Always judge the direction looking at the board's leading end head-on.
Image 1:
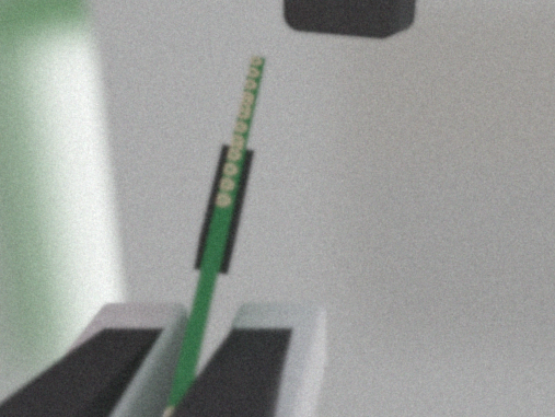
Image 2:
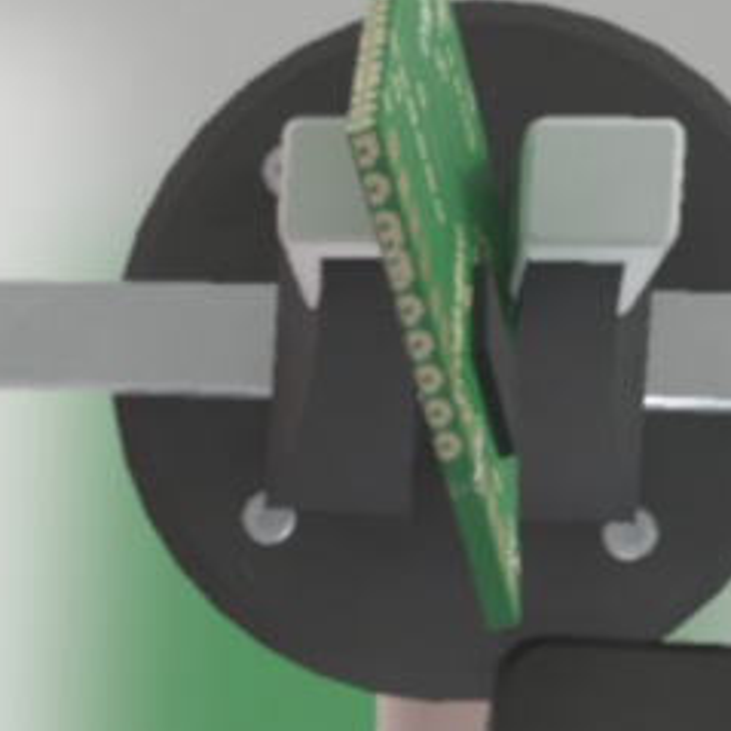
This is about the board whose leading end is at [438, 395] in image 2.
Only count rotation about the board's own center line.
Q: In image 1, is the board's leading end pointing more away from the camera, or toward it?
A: Away
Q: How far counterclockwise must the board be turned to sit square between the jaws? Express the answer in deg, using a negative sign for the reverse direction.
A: -17.2
